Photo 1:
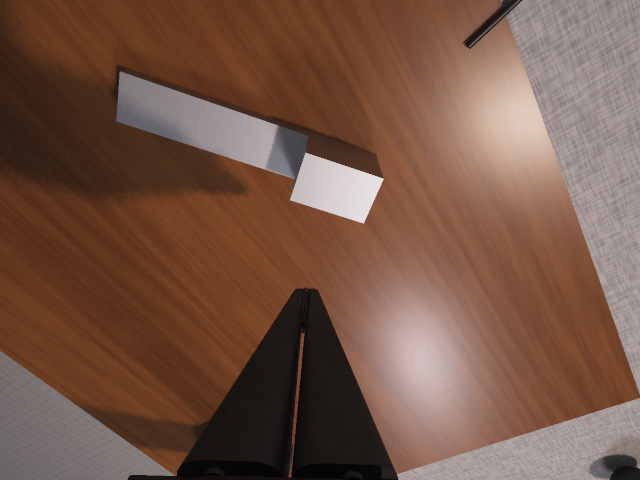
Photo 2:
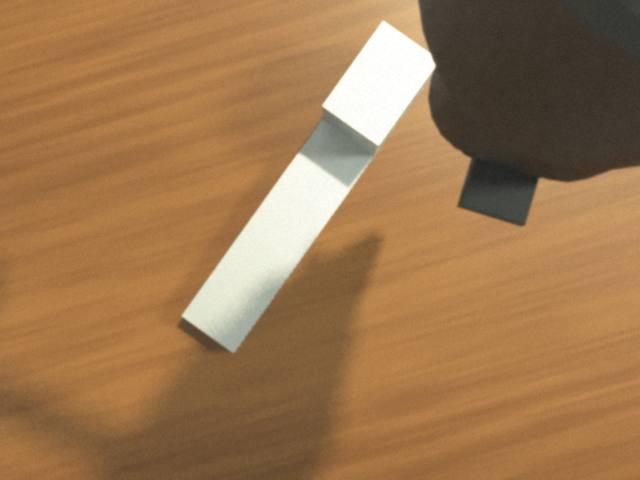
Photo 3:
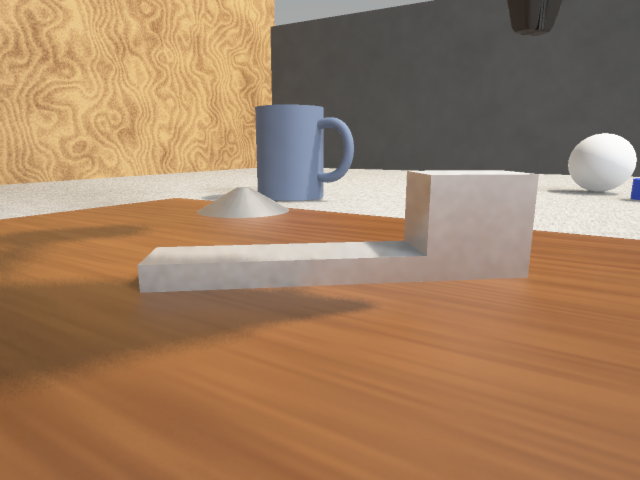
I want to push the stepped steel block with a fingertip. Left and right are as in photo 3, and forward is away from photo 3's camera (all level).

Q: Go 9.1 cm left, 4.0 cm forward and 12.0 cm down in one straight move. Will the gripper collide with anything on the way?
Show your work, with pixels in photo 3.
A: Path of the gripper's tip: (531, 32) to (259, 341)
Height above the table: 8.5 cm to -3.4 cm
After 9.9 cm, a finger hits the stepped steel block at (332, 252).
Answer: Yes.
